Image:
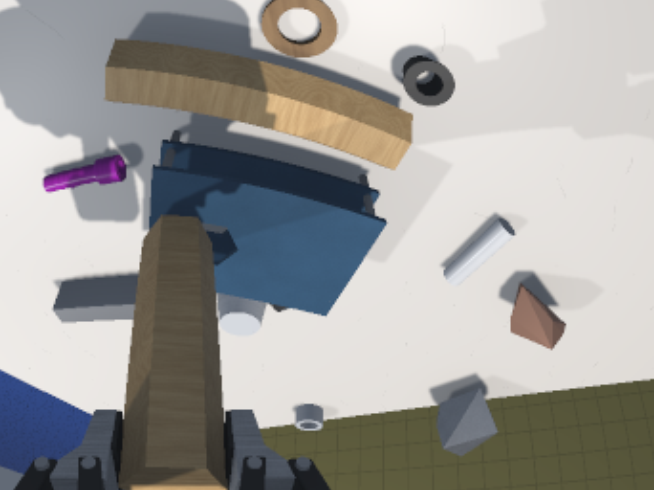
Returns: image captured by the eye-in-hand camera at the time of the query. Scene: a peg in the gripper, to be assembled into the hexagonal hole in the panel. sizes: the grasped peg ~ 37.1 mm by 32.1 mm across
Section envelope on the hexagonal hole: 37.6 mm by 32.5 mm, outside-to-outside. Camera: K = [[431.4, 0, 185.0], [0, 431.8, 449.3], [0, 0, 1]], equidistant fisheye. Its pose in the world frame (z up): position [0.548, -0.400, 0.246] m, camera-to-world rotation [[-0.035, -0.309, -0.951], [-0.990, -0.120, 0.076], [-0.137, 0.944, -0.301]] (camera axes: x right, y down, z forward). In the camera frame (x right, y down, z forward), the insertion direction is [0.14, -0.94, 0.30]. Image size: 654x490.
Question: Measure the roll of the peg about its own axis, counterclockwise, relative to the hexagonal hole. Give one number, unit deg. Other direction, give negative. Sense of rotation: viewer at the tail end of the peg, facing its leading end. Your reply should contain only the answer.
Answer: 1.5

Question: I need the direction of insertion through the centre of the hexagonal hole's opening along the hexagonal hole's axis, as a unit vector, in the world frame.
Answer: [0.00, 0.00, -1.00]

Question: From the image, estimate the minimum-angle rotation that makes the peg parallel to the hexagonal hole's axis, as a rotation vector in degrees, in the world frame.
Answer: [-8, -11, 0]

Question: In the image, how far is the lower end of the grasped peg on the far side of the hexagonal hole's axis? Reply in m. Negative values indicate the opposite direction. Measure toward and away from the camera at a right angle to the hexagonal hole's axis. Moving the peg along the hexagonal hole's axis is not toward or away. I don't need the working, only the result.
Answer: -0.008

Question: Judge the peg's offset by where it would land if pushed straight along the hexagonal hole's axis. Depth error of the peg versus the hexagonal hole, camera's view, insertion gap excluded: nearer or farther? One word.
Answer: nearer

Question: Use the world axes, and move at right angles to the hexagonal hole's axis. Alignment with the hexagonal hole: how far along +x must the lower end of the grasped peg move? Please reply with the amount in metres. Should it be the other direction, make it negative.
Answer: -0.010

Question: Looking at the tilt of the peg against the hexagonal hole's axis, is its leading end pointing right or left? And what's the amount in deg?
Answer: 6.4° left

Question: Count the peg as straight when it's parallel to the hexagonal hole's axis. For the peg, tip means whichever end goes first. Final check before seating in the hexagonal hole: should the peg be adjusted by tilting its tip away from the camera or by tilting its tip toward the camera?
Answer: It should be adjusted by tilting its tip 11.7° toward the camera.

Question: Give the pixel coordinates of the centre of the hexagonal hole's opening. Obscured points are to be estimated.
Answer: (205, 244)

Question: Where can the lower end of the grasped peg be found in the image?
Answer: (177, 240)

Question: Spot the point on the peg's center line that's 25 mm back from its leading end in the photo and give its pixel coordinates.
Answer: (177, 268)

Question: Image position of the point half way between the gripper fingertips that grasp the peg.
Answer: (173, 433)

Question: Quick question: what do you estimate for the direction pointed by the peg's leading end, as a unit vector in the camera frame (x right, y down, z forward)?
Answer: [0.00, -0.88, 0.48]

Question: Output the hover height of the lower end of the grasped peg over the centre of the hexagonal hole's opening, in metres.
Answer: 0.009

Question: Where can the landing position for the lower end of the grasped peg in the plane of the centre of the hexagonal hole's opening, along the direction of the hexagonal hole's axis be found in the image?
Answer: (179, 230)
